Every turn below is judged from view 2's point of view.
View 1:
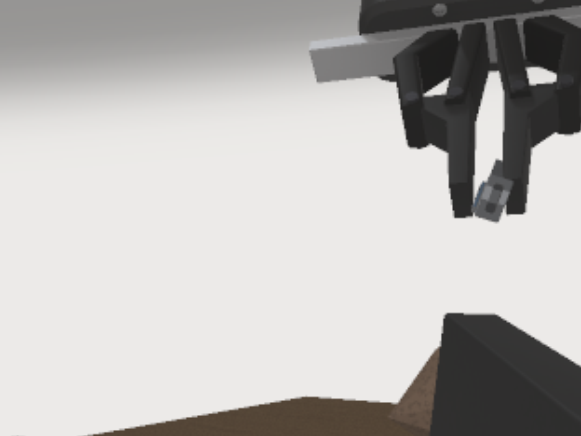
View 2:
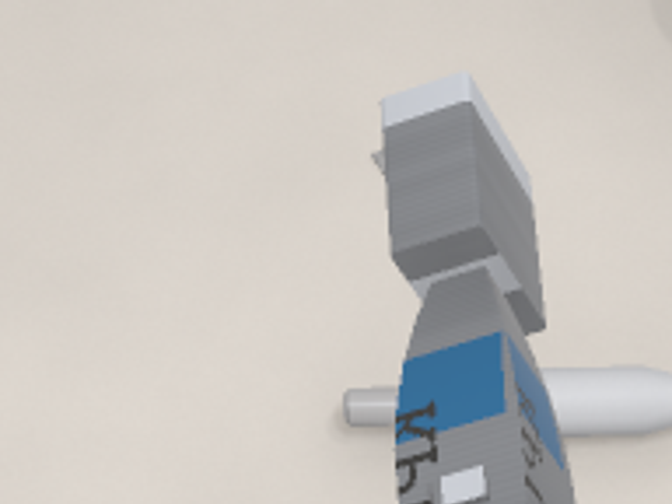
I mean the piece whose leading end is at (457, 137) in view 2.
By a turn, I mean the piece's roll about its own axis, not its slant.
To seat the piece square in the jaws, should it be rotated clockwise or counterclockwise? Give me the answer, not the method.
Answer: clockwise

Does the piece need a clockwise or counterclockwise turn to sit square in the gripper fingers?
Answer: clockwise
